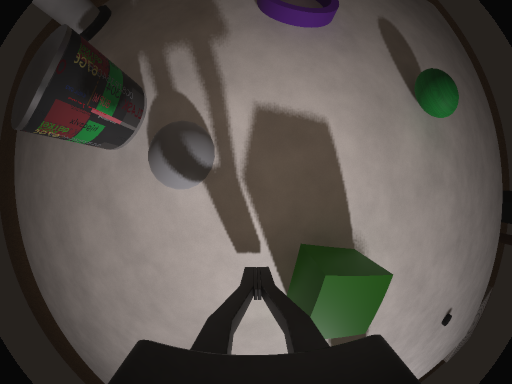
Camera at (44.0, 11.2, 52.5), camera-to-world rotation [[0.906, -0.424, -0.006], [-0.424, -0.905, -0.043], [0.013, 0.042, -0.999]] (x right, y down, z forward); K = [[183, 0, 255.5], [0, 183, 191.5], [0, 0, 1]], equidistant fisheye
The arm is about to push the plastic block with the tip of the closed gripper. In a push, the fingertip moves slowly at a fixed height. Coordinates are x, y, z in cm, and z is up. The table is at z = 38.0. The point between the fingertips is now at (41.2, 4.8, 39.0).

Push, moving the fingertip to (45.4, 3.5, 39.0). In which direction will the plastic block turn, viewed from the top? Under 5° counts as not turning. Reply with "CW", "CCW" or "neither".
CW
